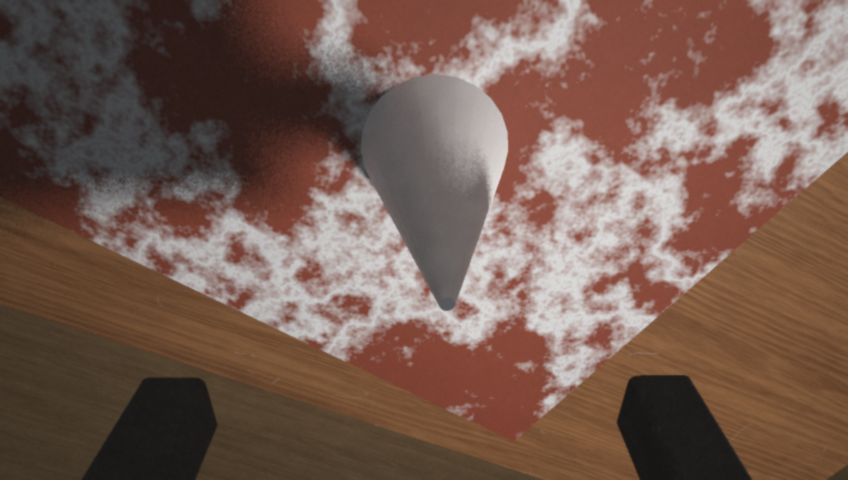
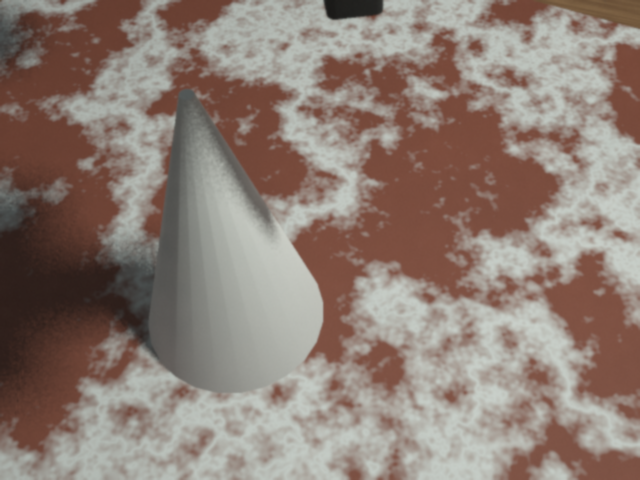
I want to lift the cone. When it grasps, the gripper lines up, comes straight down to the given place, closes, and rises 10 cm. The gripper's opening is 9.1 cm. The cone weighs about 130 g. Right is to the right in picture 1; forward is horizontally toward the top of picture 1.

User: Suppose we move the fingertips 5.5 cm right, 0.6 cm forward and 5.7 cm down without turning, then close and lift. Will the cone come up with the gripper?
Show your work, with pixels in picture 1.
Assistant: Open fingertips: (447, 245) and (737, 244)
Their height above the table: 8.8 cm
Way in: a finger hits the cone at (442, 309).
Answer: No
